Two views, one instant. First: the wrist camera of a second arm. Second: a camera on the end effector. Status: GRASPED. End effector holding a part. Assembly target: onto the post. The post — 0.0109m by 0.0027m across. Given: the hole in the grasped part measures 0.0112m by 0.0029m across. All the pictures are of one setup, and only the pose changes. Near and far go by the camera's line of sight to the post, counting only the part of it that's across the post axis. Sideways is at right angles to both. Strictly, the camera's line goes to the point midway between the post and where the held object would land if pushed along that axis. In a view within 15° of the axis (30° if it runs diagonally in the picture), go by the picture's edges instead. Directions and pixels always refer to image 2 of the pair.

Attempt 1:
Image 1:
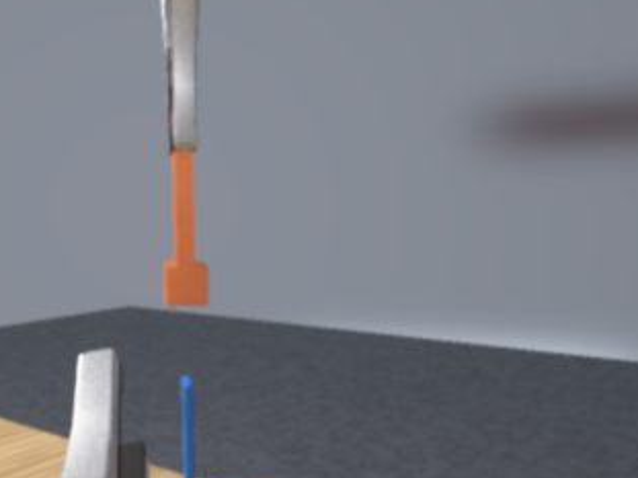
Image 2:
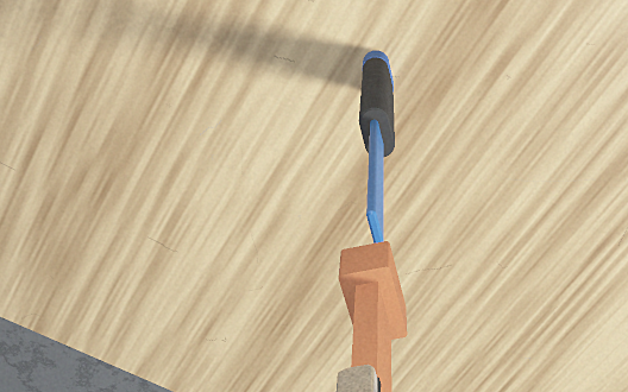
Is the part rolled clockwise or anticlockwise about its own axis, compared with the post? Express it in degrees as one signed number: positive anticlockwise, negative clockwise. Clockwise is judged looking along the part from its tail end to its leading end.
0
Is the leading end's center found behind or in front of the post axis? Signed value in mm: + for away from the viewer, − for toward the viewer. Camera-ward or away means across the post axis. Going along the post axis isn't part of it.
0.0
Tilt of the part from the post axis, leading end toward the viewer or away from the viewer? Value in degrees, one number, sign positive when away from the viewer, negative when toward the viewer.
0
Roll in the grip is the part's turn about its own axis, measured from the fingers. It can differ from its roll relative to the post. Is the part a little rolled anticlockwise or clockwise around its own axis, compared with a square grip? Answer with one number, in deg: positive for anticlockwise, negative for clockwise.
0
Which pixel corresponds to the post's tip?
(375, 229)
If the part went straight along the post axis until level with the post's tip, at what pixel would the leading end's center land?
(375, 229)

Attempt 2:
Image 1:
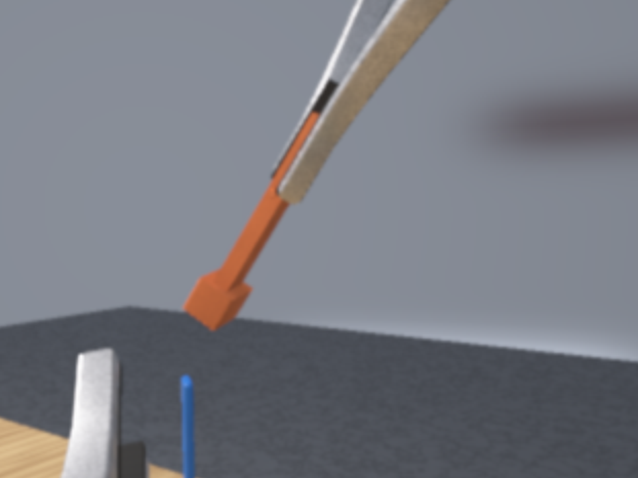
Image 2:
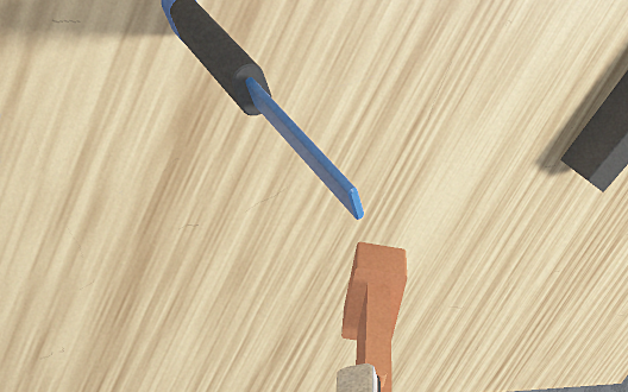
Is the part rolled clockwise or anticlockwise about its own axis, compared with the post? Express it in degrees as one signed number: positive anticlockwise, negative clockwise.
-26
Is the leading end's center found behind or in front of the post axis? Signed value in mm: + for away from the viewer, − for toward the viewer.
3.0
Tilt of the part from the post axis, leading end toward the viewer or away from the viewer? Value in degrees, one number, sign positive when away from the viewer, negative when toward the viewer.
26
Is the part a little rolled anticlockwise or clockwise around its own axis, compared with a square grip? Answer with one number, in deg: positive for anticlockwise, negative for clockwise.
-24
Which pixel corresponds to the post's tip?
(357, 205)
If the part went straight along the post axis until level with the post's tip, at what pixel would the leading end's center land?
(336, 234)

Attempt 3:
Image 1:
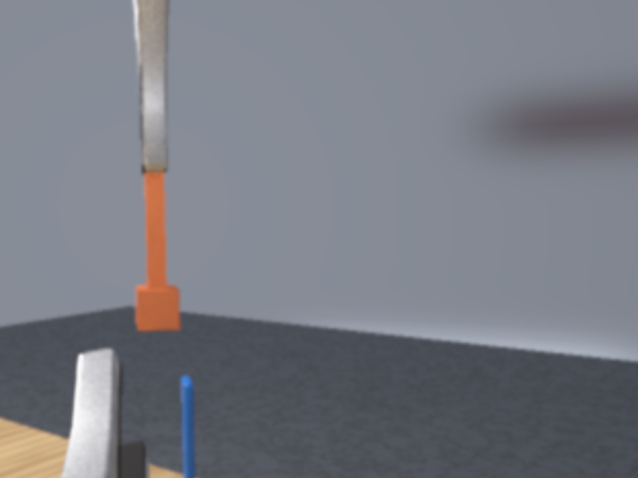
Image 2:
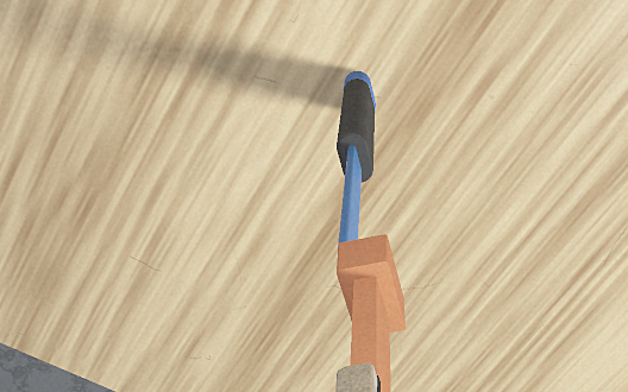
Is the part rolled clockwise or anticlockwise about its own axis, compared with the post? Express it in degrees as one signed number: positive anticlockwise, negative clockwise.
0
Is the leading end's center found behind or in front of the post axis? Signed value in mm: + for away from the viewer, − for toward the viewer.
-9.1
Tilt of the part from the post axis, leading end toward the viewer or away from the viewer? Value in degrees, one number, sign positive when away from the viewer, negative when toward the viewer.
-2
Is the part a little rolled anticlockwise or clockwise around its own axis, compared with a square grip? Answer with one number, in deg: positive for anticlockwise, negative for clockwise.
0
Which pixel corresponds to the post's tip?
(346, 263)
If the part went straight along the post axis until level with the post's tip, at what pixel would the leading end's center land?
(373, 234)

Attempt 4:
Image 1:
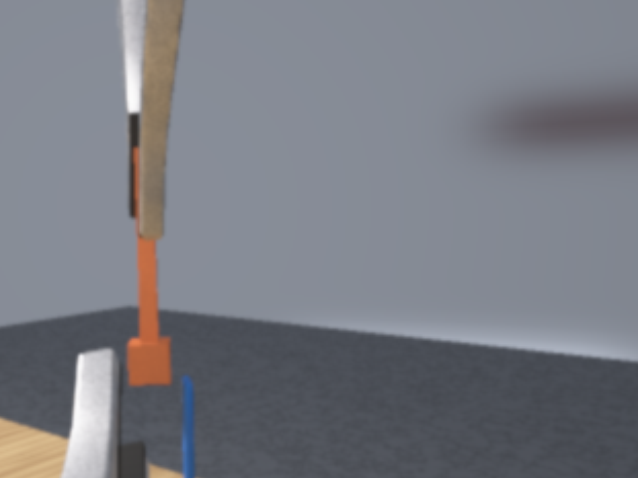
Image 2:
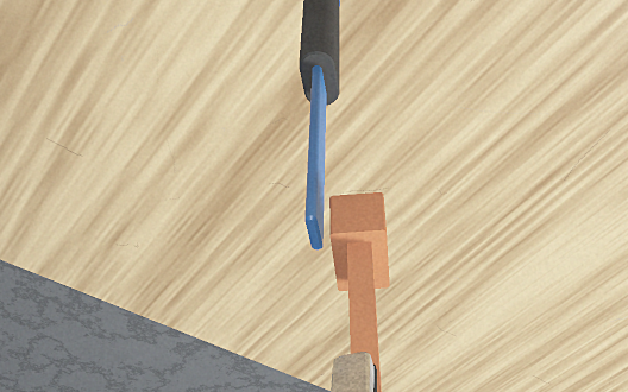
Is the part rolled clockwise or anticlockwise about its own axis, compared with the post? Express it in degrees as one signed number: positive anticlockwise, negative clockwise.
-3
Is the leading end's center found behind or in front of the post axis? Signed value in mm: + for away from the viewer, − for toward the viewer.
-4.6
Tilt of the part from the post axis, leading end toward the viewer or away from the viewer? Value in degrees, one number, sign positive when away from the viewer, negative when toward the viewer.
-5
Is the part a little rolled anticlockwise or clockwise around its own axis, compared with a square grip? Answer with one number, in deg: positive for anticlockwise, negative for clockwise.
-10
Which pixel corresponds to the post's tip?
(314, 235)
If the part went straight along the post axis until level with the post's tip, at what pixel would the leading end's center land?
(359, 220)

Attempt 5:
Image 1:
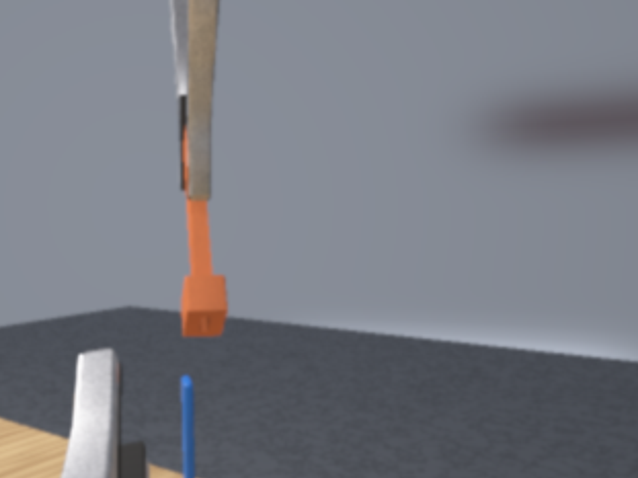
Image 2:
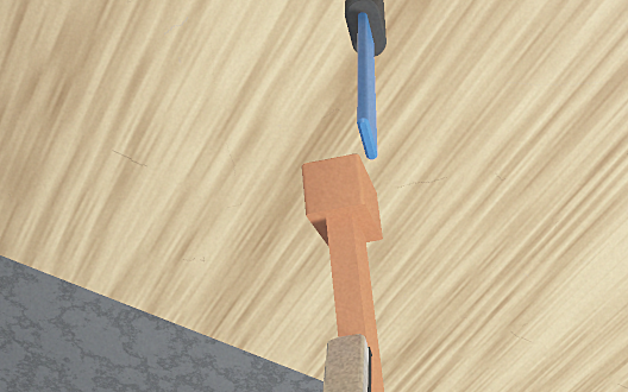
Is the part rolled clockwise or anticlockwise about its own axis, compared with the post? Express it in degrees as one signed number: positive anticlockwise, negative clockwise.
0
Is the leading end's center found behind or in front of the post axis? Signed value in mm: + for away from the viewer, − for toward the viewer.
-0.5
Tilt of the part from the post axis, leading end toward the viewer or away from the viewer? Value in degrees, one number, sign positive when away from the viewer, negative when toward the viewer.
-30
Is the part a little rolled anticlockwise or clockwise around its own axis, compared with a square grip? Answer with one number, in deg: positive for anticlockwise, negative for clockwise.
0
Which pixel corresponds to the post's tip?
(367, 140)
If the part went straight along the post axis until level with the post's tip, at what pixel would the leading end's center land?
(342, 138)
